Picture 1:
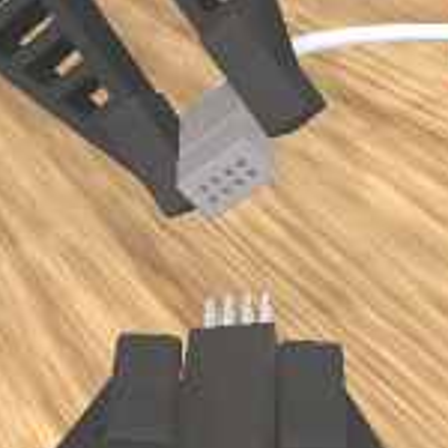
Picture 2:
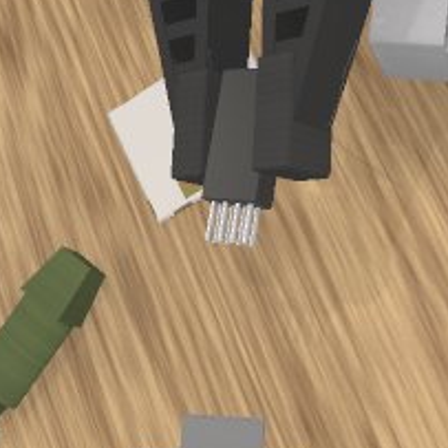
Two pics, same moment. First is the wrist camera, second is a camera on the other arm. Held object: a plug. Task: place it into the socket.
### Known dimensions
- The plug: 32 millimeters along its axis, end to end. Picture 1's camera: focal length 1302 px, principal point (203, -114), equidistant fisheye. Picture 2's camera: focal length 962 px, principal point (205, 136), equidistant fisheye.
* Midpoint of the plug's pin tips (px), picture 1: (239, 304)
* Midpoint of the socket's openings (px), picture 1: (227, 182)
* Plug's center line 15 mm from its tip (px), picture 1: (230, 382)
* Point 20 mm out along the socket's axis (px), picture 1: (227, 257)
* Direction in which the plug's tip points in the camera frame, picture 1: [0.10, -0.41, 0.91]
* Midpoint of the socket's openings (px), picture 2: (224, 417)
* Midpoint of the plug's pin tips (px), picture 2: (229, 243)
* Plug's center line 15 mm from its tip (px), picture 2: (243, 161)
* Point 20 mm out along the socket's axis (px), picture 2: (231, 302)
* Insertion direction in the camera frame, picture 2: [-0.06, 0.97, -0.24]
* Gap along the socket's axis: 0.0304 m
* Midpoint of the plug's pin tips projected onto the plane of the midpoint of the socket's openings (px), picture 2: (218, 416)
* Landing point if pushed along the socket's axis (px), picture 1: (238, 184)

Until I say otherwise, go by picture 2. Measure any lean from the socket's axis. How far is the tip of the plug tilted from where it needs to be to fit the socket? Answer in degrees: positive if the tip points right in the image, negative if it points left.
-6°

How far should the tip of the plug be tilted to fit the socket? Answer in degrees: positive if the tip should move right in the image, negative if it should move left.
+6°

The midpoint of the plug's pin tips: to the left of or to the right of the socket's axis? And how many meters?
Left, 0.0010 m

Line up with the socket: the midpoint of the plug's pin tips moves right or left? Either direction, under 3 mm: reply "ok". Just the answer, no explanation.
ok

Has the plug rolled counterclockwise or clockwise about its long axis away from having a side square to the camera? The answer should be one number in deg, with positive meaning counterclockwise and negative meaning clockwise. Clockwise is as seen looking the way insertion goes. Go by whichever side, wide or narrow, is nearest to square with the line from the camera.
-32

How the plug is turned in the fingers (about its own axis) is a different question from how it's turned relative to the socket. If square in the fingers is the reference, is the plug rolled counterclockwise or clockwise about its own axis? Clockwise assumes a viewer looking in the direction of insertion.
Counterclockwise

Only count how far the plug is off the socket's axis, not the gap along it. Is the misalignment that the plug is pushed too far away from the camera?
Yes

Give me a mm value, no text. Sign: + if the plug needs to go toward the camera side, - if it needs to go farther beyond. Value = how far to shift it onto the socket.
1.4

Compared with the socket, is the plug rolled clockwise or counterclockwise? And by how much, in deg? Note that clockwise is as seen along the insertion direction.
Clockwise, 29°
